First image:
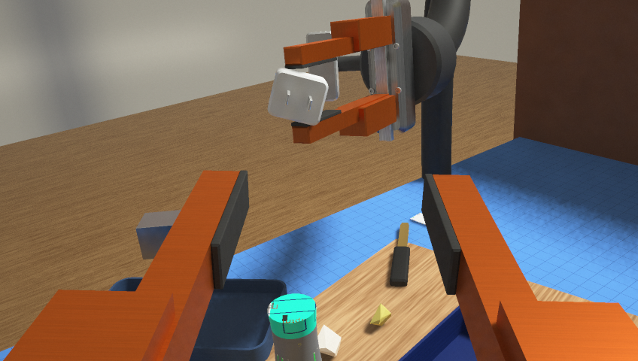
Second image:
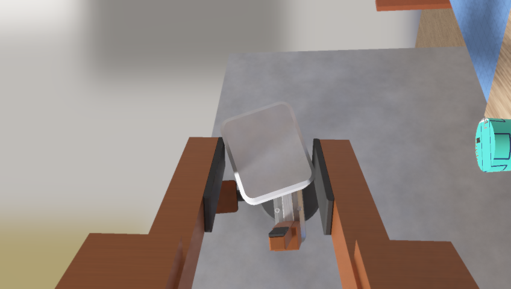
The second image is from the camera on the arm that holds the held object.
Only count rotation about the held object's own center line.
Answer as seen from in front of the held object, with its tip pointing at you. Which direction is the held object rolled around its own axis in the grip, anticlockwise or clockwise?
Clockwise
